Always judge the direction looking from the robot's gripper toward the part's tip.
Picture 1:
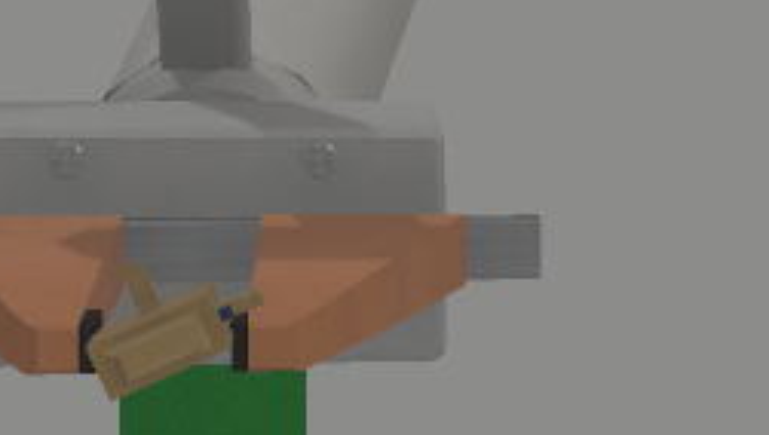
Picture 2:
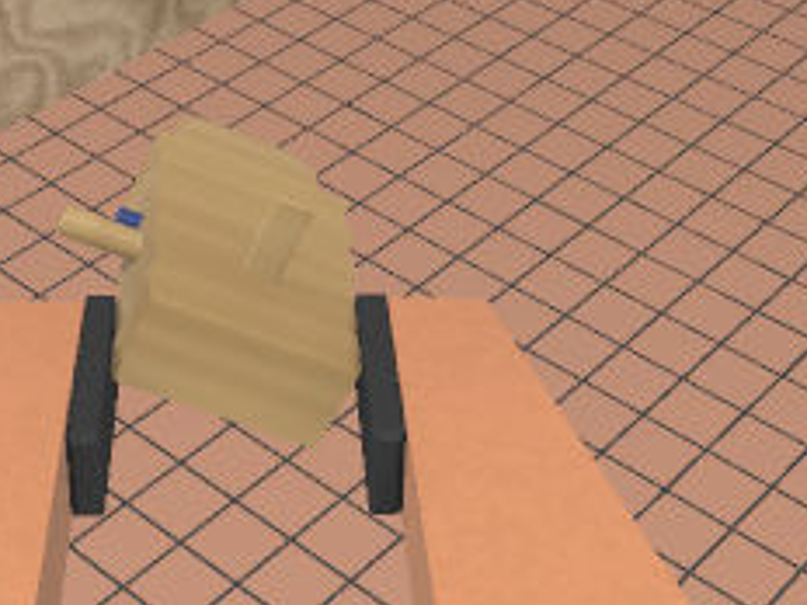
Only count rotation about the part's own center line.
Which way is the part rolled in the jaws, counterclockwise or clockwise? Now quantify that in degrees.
clockwise, 24°
